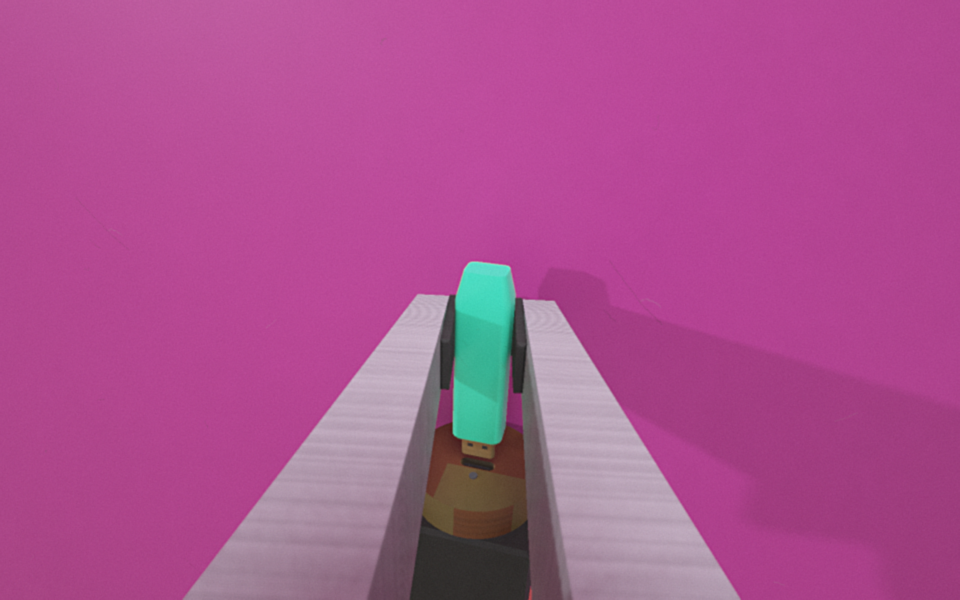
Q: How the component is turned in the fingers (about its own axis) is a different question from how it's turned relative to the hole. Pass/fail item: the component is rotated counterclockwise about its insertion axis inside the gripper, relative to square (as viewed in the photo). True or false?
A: False
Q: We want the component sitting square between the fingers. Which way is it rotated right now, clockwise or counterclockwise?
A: Right now it's rotated clockwise, by 12°.
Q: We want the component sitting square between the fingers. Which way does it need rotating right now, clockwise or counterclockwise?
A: It needs rotating counterclockwise, by 12°.
